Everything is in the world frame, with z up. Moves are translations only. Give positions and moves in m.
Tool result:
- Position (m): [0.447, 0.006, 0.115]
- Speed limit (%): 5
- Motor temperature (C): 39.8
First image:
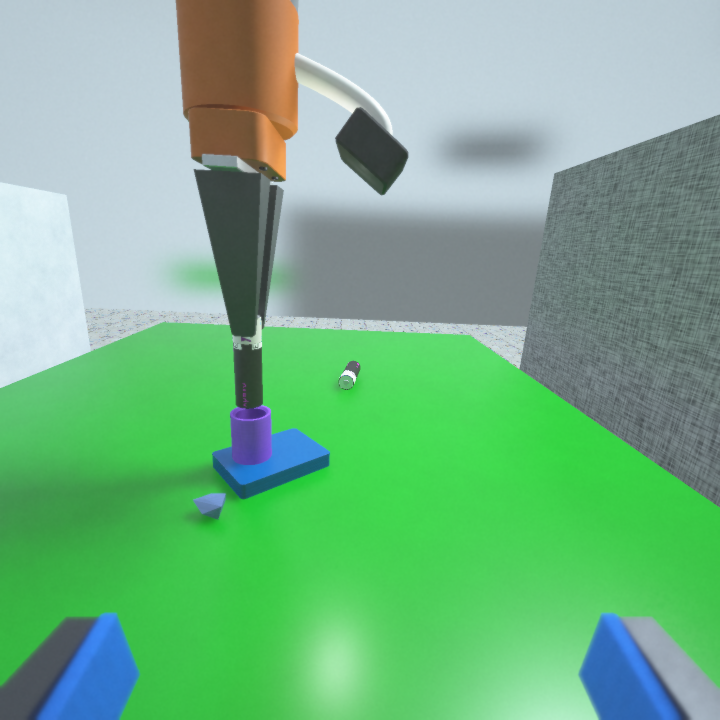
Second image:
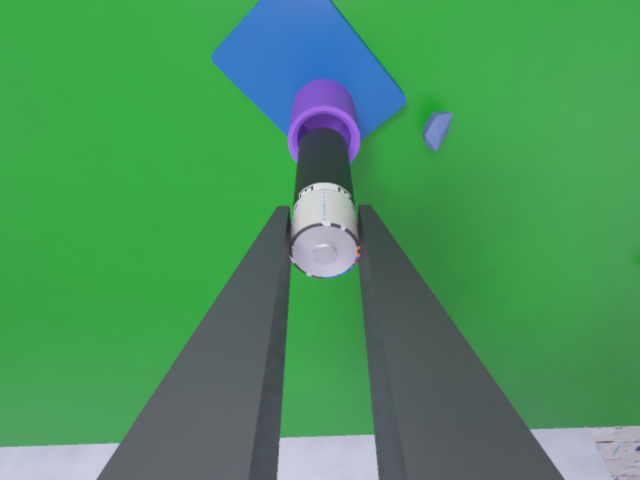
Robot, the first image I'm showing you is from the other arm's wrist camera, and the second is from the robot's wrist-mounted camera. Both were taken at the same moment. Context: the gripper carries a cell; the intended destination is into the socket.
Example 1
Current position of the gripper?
[0.447, 0.006, 0.115]
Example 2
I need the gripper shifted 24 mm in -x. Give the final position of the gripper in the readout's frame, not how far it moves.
[0.423, 0.006, 0.115]
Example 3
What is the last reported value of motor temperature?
39.8 C
